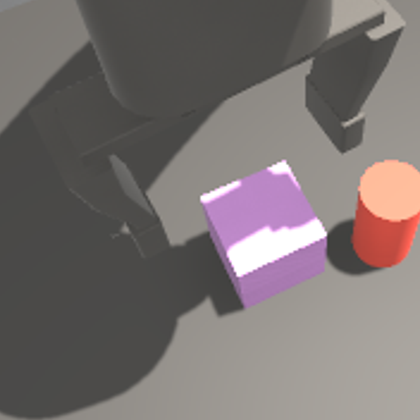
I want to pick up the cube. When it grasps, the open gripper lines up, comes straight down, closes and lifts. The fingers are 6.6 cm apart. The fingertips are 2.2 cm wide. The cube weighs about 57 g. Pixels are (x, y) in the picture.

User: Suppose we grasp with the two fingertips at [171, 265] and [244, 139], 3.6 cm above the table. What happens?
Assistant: It slips out as the fingers close.
